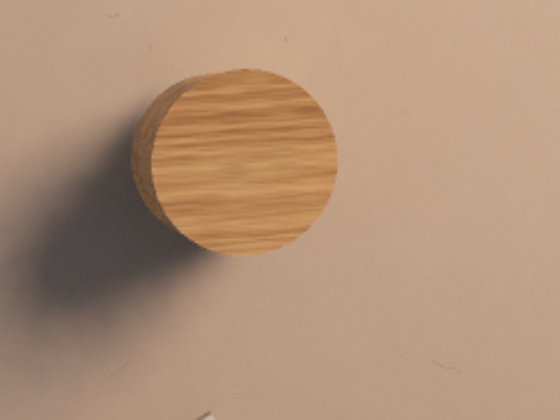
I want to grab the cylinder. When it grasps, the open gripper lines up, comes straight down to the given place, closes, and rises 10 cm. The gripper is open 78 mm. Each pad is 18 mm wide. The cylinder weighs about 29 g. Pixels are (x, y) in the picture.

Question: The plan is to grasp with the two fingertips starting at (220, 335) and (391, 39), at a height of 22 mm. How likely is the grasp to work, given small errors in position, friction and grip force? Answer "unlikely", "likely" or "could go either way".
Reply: could go either way
